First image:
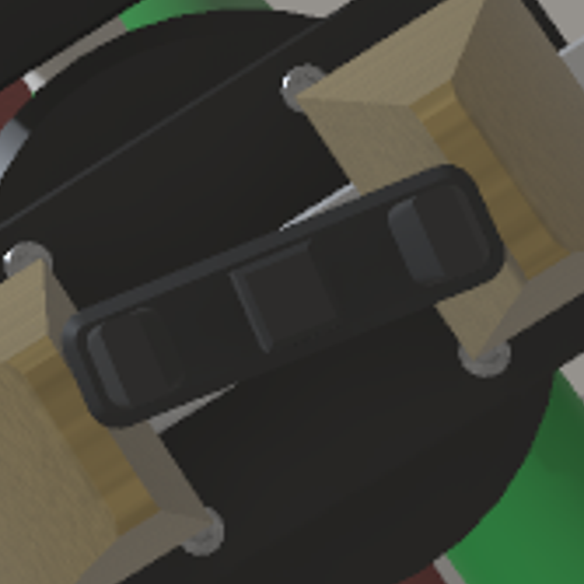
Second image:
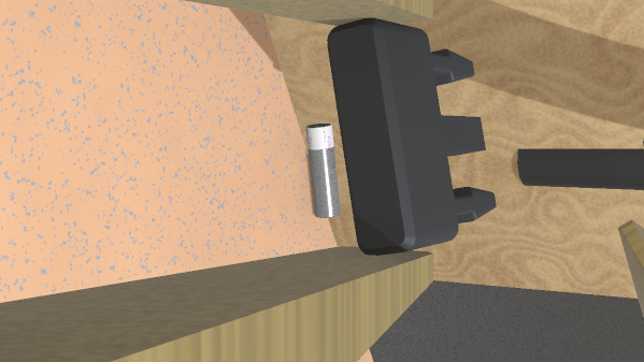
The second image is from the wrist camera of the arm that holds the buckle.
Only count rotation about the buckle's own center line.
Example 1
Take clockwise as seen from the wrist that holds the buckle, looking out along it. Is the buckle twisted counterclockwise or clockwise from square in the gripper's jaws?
counterclockwise

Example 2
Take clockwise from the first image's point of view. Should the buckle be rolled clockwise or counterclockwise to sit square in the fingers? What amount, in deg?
10.0 deg counterclockwise

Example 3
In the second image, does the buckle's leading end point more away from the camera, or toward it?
away

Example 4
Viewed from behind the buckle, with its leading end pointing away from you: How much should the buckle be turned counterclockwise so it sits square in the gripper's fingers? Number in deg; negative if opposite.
-10.0

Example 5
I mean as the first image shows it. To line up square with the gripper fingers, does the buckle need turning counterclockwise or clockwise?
counterclockwise
